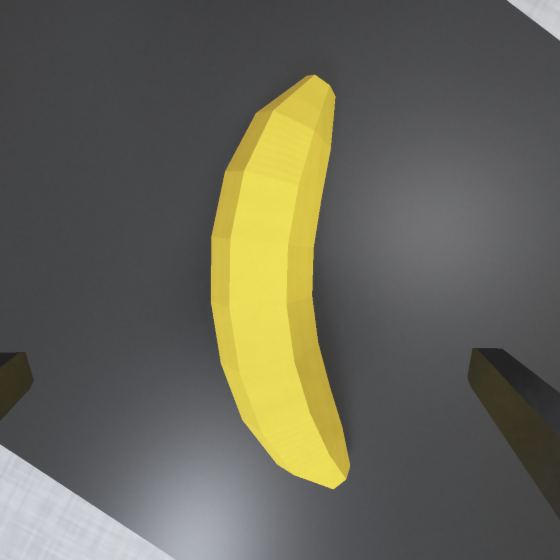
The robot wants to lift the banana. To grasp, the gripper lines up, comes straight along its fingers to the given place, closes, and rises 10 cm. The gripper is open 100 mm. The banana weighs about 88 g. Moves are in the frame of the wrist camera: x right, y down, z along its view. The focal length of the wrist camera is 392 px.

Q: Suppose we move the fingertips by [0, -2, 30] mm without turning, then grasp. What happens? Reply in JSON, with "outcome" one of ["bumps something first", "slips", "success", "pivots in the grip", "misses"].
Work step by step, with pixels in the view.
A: Open fingertips: [90, 339] and [421, 336]
Their height above the table: 35 mm
Way in: clear.
Between the pads: nothing. They close 3 mm short of it.
Answer: {"outcome": "misses"}

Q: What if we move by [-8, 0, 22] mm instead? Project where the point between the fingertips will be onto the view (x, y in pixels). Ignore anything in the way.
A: [223, 348]

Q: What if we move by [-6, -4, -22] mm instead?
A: [198, 366]

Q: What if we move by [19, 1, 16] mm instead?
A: [321, 354]

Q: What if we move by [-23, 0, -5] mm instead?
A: [137, 369]

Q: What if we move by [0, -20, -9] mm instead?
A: [242, 274]

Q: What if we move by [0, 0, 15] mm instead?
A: [251, 352]

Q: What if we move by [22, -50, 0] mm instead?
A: [343, 144]
